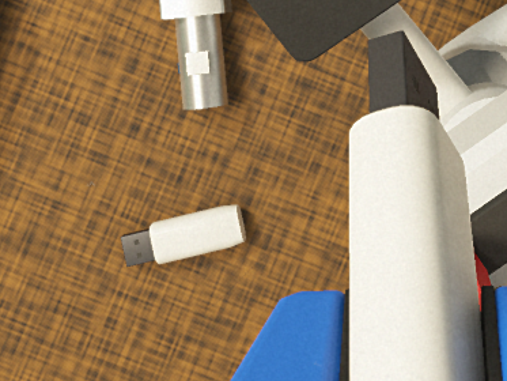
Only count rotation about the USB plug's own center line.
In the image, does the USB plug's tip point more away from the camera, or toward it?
Away
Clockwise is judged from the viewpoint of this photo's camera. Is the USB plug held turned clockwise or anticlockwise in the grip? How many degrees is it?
Anticlockwise, 19.9°
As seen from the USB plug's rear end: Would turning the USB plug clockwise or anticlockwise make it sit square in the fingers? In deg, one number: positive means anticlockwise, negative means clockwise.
-19.9
